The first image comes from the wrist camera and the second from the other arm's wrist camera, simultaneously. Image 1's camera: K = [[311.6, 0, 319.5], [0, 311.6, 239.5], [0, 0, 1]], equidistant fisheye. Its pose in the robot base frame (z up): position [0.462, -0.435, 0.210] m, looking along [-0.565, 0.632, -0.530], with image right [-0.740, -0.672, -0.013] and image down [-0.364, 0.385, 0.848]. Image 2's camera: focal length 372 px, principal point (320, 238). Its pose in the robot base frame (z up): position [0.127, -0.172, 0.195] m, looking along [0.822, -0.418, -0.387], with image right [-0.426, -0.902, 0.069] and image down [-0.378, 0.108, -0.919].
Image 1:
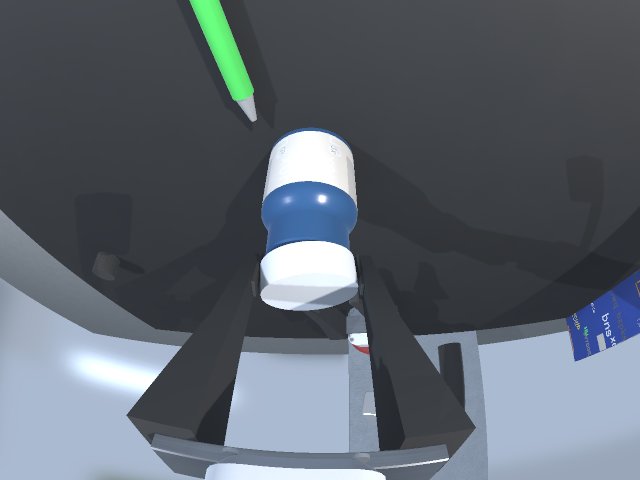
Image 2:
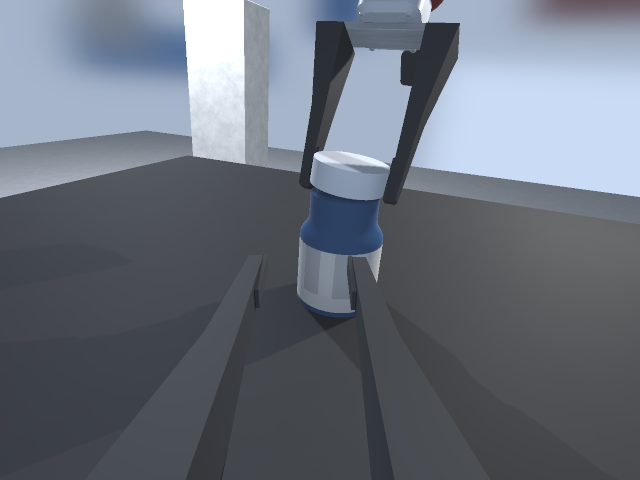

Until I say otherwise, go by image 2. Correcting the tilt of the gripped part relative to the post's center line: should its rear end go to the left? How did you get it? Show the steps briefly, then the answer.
Leading end at (347, 186)
10 mm back along its center line: (349, 173)
If it were straight, that would be at (348, 172)
The difference has a component of 1.4 px to the right
At about 1.39 px/mm, that's 1.4 / 1.39 = 1.0 mm
Its rear end leans asin(1.0 / 10) = 6° that way, so its leading end points to the left
=> Yes
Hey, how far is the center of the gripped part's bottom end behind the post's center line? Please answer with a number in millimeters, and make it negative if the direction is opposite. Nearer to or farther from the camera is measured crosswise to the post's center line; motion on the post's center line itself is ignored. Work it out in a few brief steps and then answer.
Image 2: leading end at (347, 186), post at (345, 192)
Image 1: leading end at (307, 265), post at (307, 261)
Let g be the gap along the axis, d the offset away from image 2's camera, and s the offset to the right in image 2
s ≈ 0.8 mm
In image 2 it looks 4.4 mm out along the axis: 0.96 g + 0.27 d = 4.4
In image 1 it looks 2.4 mm out along the axis: 0.88 g - 0.44 d - 0.16 s = 2.4
Solving: g = 4.0 mm, d = 2.2 mm
=> 2.2
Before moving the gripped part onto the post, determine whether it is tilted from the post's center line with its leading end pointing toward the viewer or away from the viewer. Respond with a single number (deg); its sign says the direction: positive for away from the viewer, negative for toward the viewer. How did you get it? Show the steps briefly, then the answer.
If it were straight, the gripped part would be seen about 76° from end-on
It's seen about 73° from end-on
Its rear end leans 76 - 73 = 3° toward the viewer, so its leading end points away from the viewer
=> 3
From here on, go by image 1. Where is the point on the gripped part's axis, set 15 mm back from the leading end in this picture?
(309, 288)
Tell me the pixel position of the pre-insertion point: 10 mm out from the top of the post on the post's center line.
(307, 276)
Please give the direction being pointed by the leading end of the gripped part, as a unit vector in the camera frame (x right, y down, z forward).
[-0.09, -0.85, 0.52]
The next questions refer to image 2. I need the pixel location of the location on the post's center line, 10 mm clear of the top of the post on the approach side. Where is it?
(346, 178)
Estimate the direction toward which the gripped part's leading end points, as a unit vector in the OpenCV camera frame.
[-0.16, 0.89, 0.43]
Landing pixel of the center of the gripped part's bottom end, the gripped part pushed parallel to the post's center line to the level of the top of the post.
(346, 191)
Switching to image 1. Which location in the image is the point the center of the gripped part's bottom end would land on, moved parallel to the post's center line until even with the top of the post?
(307, 259)
